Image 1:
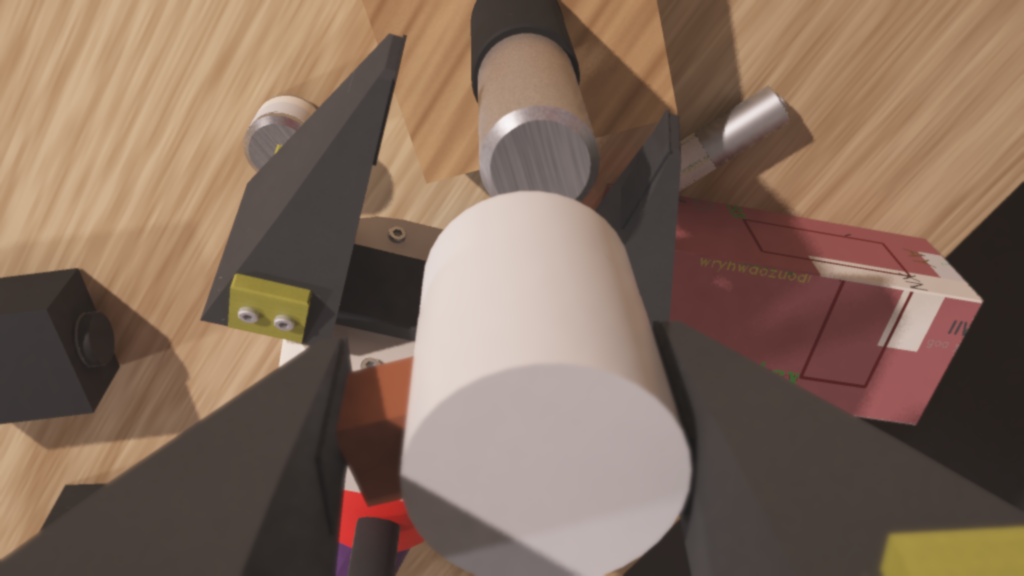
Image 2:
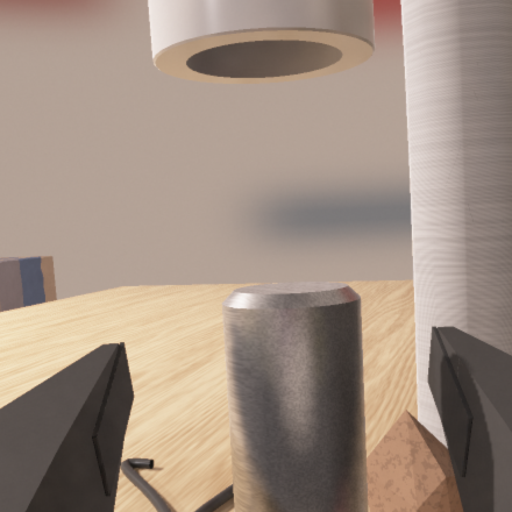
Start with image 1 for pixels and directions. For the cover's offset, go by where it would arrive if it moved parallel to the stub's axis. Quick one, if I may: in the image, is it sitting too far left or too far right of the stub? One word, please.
left
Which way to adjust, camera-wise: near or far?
Near.
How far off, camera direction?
4.9 mm too far from the camera.
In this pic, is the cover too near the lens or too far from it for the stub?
Too far
